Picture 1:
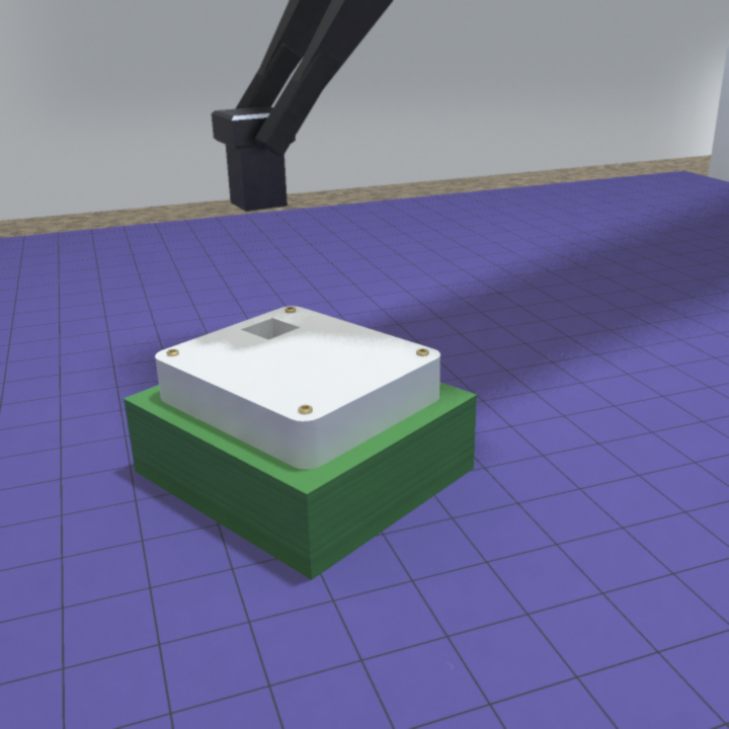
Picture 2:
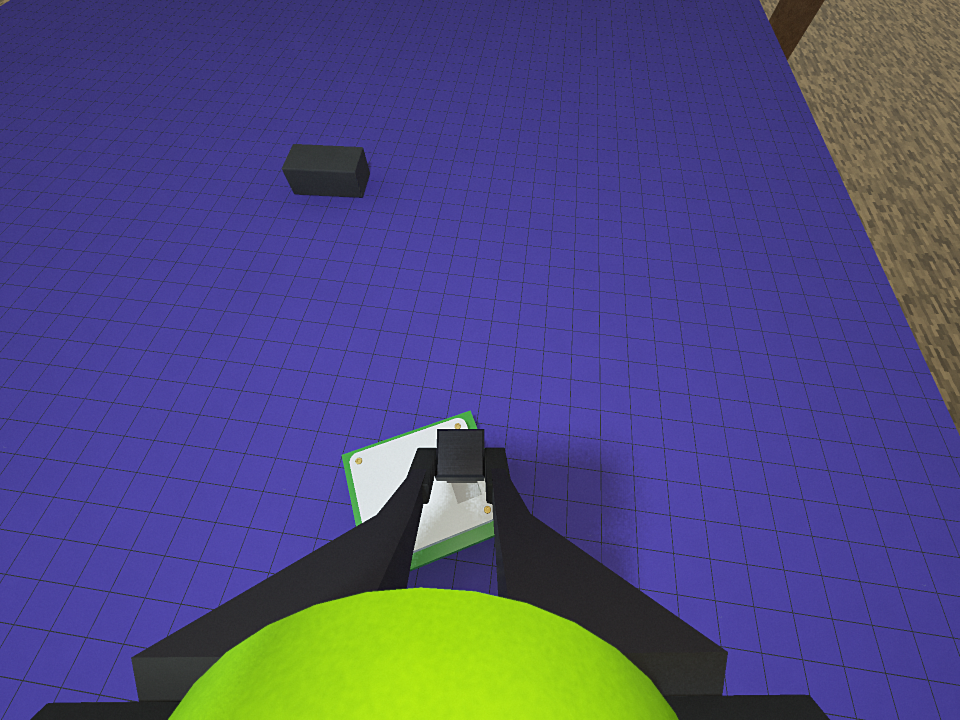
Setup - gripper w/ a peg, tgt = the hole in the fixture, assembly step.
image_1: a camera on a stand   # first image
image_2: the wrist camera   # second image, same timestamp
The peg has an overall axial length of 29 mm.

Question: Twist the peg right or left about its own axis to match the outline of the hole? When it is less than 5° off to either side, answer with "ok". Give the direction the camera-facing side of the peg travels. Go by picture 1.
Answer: Right
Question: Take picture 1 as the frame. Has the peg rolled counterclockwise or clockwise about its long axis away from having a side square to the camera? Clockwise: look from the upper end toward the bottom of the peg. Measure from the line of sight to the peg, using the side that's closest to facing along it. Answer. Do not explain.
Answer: Counterclockwise
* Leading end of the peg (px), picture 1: (258, 204)
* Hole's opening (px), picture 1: (270, 328)
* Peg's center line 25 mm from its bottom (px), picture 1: (252, 125)
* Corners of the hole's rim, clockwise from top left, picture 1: (240, 329), (272, 317), (300, 327), (268, 339)
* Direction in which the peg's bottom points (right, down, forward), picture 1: [0.02, 0.92, 0.40]
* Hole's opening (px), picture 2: (465, 486)
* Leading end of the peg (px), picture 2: (462, 467)
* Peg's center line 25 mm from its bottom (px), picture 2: (460, 454)
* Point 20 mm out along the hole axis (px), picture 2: (464, 479)
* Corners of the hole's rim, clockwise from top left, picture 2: (449, 478), (473, 469), (482, 494), (457, 504)
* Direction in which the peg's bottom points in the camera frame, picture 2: [-0.01, 0.47, 0.88]
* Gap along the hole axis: 43.4 mm
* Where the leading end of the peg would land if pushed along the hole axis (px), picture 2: (464, 484)
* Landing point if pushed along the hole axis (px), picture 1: (267, 329)
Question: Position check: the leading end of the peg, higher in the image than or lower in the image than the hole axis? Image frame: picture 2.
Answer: Higher
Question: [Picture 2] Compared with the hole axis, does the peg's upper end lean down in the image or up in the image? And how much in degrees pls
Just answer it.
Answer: 0°
